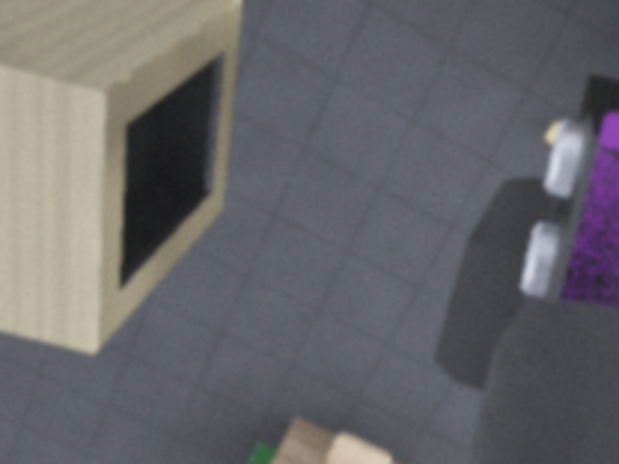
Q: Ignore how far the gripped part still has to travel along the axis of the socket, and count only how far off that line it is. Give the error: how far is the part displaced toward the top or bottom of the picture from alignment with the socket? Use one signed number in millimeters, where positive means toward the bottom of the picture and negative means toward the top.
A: +3.3 mm

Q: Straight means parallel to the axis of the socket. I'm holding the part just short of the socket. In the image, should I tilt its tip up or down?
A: Down

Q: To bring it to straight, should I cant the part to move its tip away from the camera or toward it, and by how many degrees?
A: Tip toward the camera, 3°

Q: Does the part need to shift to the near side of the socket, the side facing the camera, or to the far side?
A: far
